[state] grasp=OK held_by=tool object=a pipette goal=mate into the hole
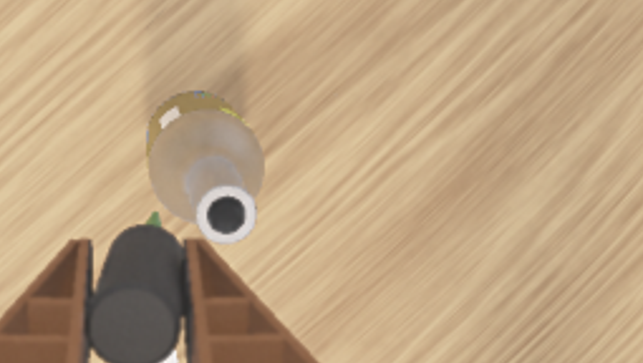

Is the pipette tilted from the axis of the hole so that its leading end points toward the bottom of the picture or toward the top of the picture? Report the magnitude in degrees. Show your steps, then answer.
Leading end at (155, 214)
50 mm back along its center line: (142, 279)
If it were straight, that would be at (162, 280)
The difference has a component of 0.5 px toward the top of the picture
At about 5.36 px/mm, that's 0.5 / 5.36 = 0.1 mm
Its tail end leans asin(0.1 / 50) = 0° that way
=> 0°
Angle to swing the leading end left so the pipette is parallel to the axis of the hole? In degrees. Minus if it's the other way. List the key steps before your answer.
Leading end at (155, 214)
50 mm back along its center line: (142, 279)
If it were straight, that would be at (162, 280)
The difference has a component of 20.0 px left
At about 5.7 px/mm, that's 20.0 / 5.7 = 3.5 mm
Its tail end leans asin(3.5 / 50) = 4° that way, so its leading end points right
=> 4
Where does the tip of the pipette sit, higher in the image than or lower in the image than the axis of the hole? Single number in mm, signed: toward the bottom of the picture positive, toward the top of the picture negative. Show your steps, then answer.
Leading end at (155, 214), hole at (226, 215)
Gap along the axis ≈ 5.1 mm
Pushed straight in, it lands at (154, 209)
Its miss has a component of 6.3 px toward the top of the picture
Scale that way ≈ 4.18 px/mm
Offset = 6.3 / 4.18 = 1.5 mm
=> -1.5
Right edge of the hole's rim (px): (246, 214)
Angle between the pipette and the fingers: 14°
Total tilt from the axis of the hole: 4°
